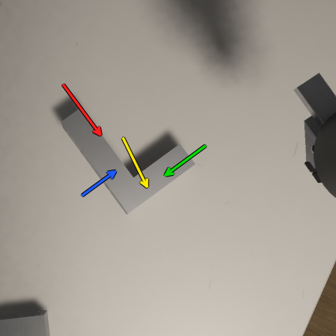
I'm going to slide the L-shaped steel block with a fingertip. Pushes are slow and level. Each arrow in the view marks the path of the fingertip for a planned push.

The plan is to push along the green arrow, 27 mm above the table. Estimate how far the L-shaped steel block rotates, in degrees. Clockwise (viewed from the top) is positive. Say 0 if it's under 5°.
13
